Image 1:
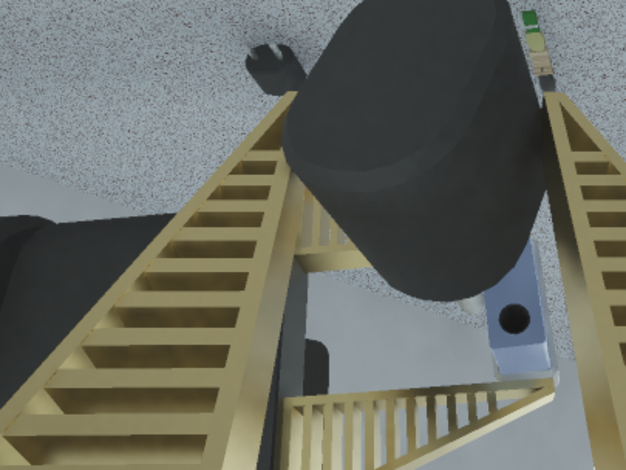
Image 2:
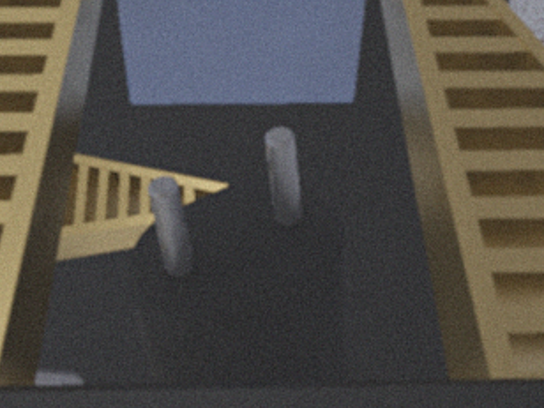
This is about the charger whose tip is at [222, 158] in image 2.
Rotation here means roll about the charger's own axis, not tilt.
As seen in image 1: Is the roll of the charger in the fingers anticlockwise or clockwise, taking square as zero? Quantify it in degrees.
clockwise, 24°
